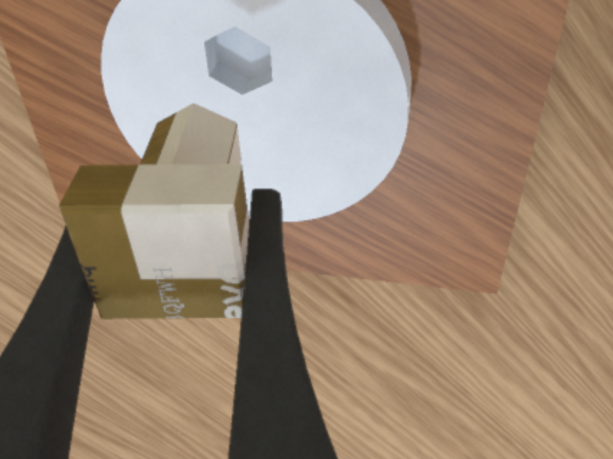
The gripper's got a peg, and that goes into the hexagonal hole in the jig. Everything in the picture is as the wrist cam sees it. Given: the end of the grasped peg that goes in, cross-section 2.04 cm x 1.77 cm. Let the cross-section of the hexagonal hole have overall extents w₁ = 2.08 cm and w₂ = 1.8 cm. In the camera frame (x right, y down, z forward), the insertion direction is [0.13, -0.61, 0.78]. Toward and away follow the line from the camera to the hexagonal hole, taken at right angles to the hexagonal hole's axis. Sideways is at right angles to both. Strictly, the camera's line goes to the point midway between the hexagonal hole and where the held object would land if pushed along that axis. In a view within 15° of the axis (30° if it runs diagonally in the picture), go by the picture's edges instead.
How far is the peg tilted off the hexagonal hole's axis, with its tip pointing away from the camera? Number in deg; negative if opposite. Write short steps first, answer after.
If it were straight, the peg would be seen about 41° from end-on
It's seen about 37° from end-on
Its tail end leans 41 - 37 = 4° nearer to the camera, so its tip points further from the camera
Answer: +4
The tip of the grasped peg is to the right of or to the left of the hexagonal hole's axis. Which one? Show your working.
Tip at (201, 138), hexagonal hole at (238, 61)
Gap along the axis ≈ 34.6 mm
Pushed straight in, it lands at (241, 65)
Its miss has a component of 4.7 px to the right
Scale that way ≈ 3.79 px/mm
Offset = 4.7 / 3.79 = 1.2 mm
Answer: right
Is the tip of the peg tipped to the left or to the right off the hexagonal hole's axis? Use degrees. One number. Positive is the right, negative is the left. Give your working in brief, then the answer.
Tip at (201, 138)
30 mm back along its center line: (173, 228)
If it were straight, that would be at (150, 227)
The difference has a component of 20.0 px to the right
At about 5.39 px/mm, that's 20.0 / 5.39 = 3.7 mm
Its tail end leans asin(3.7 / 30) = 7° that way, so its tip points to the left
Answer: -7
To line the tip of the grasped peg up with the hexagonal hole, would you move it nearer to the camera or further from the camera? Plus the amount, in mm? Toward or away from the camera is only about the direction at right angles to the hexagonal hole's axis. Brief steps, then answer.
Tip at (201, 138), hexagonal hole at (238, 61)
Gap along the axis ≈ 34.6 mm
Pushed straight in, it lands at (241, 65)
Its miss has a component of 1.9 px further from the camera
Scale that way ≈ 3.09 px/mm
Offset = 1.9 / 3.09 = 0.6 mm
Answer: nearer, 0.6 mm
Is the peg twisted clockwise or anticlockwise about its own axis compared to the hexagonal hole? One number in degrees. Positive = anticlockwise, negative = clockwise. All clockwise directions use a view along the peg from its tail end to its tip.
+1
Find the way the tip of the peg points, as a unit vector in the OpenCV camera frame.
[-0.02, -0.61, 0.79]
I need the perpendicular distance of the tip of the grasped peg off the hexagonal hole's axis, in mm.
1.4 mm
